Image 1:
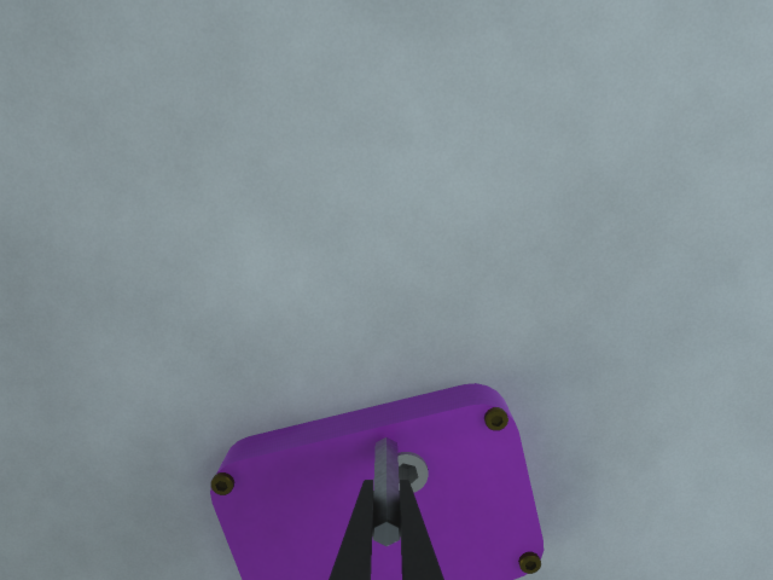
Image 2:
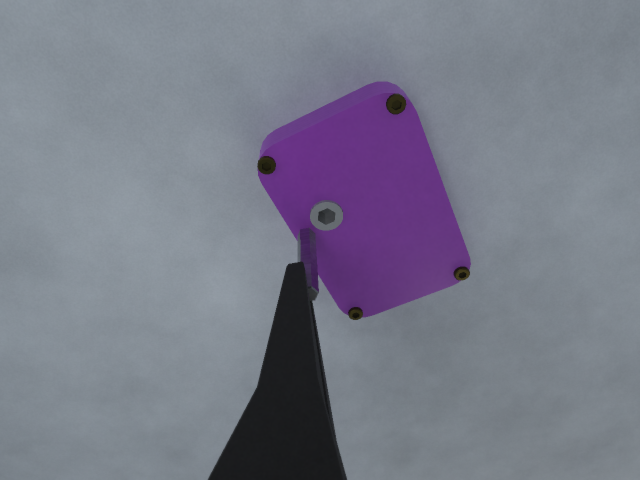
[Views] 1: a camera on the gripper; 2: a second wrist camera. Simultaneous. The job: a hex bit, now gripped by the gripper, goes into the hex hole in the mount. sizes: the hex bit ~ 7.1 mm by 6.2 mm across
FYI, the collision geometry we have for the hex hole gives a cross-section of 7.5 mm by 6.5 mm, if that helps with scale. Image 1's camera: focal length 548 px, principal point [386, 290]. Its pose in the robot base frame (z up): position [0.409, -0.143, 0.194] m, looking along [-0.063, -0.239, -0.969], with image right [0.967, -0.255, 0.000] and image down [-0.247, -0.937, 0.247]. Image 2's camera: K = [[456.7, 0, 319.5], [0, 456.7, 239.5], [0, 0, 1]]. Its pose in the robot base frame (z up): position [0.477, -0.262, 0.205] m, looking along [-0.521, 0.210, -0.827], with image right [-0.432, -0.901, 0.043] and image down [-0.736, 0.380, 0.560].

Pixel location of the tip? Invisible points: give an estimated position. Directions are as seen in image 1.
[386, 447]
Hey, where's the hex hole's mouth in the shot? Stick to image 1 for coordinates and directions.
[406, 474]
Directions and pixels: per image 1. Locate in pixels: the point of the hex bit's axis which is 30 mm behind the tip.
[386, 517]
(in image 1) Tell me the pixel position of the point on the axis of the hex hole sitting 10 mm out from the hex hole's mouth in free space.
[407, 495]
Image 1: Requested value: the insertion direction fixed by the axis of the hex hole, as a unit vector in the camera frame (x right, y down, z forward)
[0.00, -0.25, 0.97]
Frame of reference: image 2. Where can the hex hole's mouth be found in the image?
[326, 216]
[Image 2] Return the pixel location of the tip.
[306, 234]
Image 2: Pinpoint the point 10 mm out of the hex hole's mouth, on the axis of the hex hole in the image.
[328, 230]
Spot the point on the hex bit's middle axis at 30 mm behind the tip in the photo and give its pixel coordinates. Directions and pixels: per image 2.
[307, 283]
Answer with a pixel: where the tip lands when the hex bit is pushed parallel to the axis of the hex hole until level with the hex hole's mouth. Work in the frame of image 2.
[306, 232]
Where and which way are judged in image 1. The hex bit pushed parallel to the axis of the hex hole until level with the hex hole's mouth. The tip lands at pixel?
[386, 445]
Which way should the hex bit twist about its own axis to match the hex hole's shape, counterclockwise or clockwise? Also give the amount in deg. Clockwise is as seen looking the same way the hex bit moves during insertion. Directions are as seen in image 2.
counterclockwise, 15 deg
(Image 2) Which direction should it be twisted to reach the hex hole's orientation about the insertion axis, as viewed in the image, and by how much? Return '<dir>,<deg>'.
counterclockwise,15
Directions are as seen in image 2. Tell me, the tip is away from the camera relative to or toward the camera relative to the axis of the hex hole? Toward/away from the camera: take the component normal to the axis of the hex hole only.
away
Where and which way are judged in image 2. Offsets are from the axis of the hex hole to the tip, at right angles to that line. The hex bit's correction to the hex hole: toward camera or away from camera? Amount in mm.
Toward camera, 7 mm.
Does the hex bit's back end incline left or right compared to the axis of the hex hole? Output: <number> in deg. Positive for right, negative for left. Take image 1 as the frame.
0
